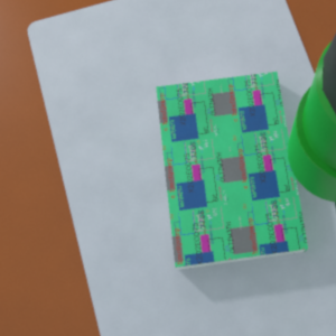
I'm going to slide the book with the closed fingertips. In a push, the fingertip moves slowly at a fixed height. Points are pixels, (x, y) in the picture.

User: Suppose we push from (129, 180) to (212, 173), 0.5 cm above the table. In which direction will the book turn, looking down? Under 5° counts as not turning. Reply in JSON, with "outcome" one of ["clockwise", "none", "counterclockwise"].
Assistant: {"outcome": "none"}
